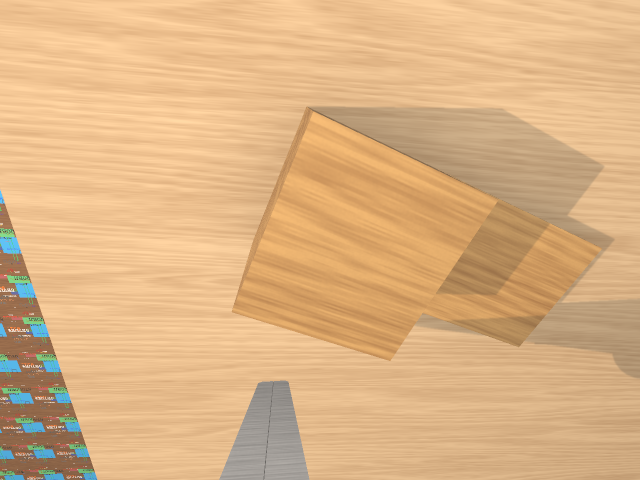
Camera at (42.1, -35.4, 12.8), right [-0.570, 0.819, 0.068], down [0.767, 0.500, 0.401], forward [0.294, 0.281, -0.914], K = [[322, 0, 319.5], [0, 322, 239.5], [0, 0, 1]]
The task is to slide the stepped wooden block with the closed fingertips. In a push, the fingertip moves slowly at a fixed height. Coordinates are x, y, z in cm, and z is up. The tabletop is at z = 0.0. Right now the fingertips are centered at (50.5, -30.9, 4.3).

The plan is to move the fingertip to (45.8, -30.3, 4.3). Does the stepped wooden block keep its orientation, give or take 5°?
Yes

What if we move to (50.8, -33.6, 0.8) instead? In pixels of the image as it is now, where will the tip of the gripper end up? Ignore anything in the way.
(221, 303)

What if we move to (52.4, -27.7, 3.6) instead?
(316, 432)
